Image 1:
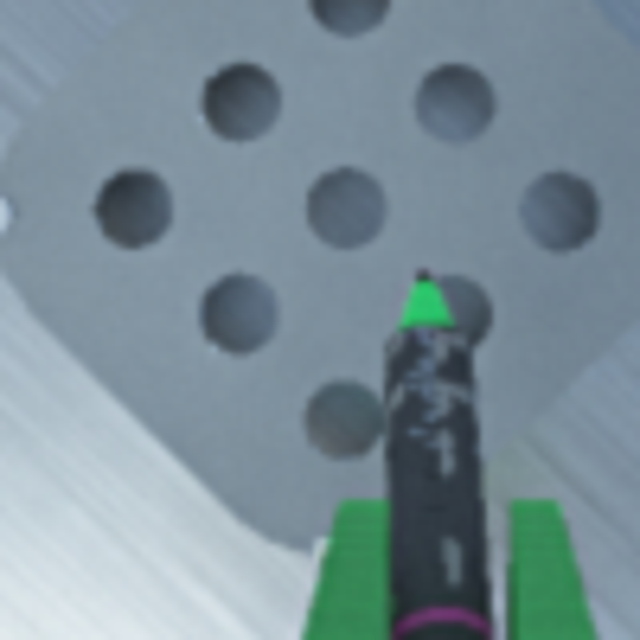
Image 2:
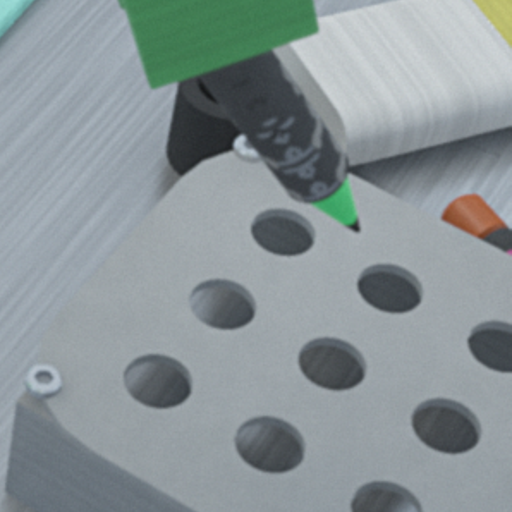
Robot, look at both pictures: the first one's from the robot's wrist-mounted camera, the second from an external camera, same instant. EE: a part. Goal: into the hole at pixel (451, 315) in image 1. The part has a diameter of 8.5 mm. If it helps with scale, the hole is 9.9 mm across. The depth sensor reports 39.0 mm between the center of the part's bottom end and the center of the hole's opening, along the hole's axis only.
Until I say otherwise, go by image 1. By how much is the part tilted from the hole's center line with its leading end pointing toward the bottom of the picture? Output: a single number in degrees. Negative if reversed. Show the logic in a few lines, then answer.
Leading end at [423, 272]
50 mm back along its center line: [441, 631]
If it were straight, that would be at [425, 282]
The difference has a component of 362.7 px toward the bottom of the picture
At about 13.01 px/mm, that's 362.7 / 13.01 = 27.9 mm
Its rear end leans asin(27.9 / 50) = 34° that way, so its leading end points toward the top of the picture
Final answer: -34

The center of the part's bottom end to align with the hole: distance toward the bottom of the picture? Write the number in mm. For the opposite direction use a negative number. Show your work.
Leading end at [423, 272], hole at [451, 315]
Gap along the axis ≈ 39.0 mm
Pushed straight in, it lands at [422, 267]
Its miss has a component of 48.3 px toward the top of the picture
Scale that way ≈ 8.27 px/mm
Offset = 48.3 / 8.27 = 5.8 mm
Final answer: +5.8
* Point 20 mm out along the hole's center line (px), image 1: [455, 322]
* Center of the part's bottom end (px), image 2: [357, 230]
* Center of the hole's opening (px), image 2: [270, 444]
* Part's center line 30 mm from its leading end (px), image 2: [265, 104]
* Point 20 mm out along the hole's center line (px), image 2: [295, 352]
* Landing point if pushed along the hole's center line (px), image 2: [303, 419]

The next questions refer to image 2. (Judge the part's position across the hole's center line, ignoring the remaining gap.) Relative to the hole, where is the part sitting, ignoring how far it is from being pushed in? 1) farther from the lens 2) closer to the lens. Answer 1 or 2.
1

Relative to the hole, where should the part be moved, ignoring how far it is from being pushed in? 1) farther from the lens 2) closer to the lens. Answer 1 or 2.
2
